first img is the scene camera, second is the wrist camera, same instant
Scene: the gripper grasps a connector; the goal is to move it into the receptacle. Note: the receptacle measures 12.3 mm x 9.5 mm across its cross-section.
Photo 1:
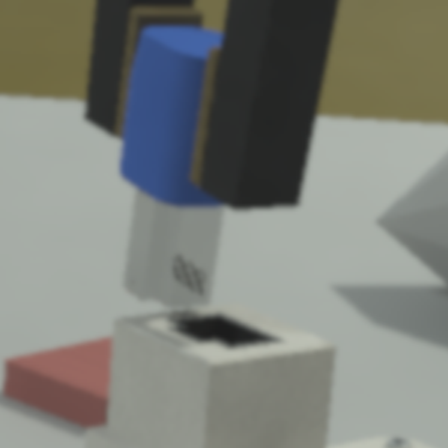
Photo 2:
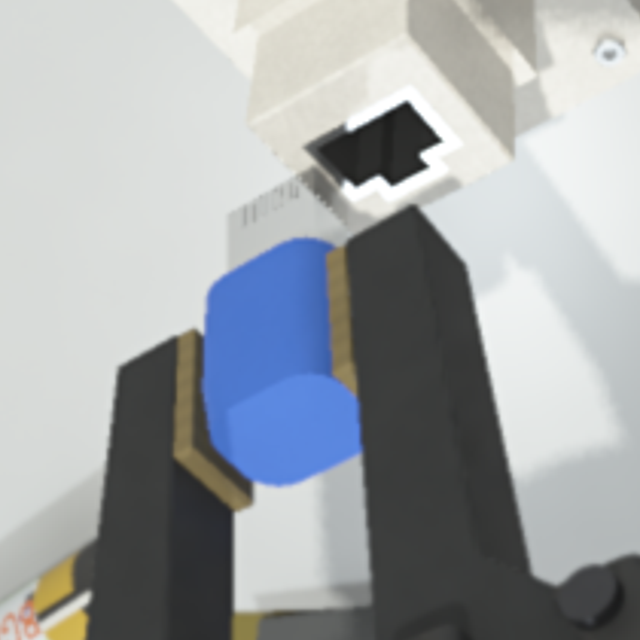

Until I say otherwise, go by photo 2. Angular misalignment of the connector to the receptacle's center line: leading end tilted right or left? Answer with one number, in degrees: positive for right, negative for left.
-5

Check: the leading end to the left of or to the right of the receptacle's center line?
left

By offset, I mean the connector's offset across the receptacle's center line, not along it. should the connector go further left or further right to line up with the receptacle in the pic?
further right

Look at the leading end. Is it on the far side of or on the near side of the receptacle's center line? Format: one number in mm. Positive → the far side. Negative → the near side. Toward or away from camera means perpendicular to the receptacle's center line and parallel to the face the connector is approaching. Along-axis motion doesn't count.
8.8

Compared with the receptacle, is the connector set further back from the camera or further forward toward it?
Further back

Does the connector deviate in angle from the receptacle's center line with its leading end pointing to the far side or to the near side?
far side

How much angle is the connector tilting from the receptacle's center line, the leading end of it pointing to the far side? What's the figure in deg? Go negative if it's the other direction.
4
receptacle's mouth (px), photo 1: x=224, y=330
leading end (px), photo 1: x=166, y=292
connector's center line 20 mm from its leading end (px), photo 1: x=186, y=152
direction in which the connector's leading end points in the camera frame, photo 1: [-0.17, 0.91, 0.38]
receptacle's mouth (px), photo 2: x=381, y=144
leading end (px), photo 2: x=287, y=208
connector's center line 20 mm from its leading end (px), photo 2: x=290, y=328
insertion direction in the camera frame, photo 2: [0.05, -0.74, 0.67]
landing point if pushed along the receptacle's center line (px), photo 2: x=288, y=197
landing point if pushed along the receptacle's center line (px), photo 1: x=165, y=305

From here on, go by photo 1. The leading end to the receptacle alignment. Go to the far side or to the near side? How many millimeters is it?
10.2 mm to the near side

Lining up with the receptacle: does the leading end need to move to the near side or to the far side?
near side
